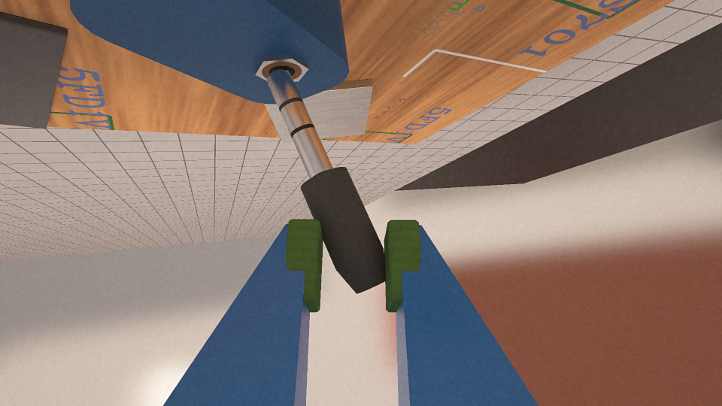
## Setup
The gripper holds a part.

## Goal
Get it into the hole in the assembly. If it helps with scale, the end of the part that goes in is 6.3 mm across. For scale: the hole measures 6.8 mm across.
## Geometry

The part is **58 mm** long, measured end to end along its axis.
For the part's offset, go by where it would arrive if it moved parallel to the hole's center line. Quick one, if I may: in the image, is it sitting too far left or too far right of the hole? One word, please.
left
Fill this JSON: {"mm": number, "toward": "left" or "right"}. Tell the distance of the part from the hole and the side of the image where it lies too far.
{"mm": 1.3, "toward": "left"}
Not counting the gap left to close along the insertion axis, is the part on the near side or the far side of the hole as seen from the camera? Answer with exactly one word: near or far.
near
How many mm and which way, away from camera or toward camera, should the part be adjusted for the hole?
3.2 mm away from the camera.
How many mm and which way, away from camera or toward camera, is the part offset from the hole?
3.2 mm toward the camera.
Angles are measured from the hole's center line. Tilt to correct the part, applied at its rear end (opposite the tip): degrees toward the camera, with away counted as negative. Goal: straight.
-3°
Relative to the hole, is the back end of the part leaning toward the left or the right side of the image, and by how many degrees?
Toward the right side, 17 degrees
